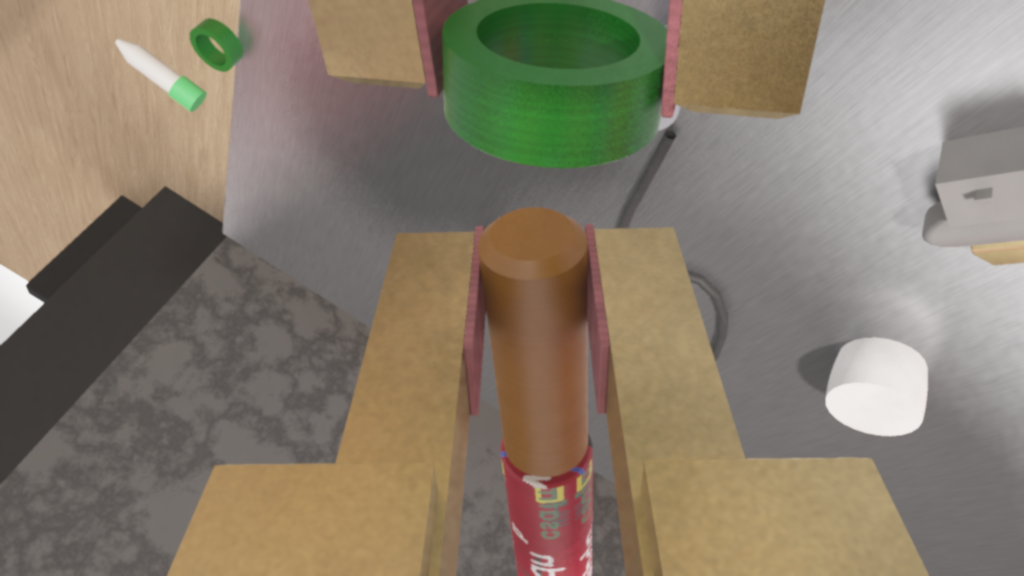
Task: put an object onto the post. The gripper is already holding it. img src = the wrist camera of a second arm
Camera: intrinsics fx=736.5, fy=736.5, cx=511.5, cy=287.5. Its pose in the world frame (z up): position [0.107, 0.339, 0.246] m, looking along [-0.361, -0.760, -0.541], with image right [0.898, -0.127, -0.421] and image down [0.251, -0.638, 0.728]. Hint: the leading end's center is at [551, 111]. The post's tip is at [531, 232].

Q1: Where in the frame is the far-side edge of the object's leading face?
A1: [547, 65]
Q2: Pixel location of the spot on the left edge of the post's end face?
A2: [489, 235]
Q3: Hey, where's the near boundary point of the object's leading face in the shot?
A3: [557, 169]
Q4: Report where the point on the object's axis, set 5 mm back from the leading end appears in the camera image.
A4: [554, 73]
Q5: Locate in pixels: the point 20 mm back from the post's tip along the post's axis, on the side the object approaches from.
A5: [523, 115]
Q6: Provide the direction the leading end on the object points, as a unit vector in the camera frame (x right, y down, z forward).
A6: [-0.04, 0.75, 0.66]
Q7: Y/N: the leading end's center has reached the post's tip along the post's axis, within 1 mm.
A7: no
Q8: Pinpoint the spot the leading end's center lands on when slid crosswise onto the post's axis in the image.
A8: [521, 87]
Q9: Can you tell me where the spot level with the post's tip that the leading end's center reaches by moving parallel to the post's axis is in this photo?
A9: [557, 260]
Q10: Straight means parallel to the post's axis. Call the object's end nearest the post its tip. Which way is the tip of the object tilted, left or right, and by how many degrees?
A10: Left, 6 degrees
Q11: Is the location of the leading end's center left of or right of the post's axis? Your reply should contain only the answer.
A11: right
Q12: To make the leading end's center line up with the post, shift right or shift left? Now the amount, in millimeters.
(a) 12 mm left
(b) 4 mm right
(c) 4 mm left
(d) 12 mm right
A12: c
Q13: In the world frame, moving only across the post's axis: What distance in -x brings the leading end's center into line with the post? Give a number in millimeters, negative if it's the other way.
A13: 6
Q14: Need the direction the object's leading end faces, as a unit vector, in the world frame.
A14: [-0.09, -0.97, 0.21]
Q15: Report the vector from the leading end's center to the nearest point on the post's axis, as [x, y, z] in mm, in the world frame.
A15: [-6.1, -0.6, -4.4]
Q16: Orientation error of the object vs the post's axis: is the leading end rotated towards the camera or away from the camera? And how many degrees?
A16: towards, 2°
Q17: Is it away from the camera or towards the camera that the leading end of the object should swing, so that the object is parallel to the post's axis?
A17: away
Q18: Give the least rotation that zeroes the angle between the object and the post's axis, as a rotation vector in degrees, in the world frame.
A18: [4, 1, 5]
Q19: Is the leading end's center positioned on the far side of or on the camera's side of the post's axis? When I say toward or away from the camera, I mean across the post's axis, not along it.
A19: camera's side
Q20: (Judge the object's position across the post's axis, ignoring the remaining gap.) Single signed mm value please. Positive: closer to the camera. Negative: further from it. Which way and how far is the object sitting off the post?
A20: 7
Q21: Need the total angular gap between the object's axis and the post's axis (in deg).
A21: 7°
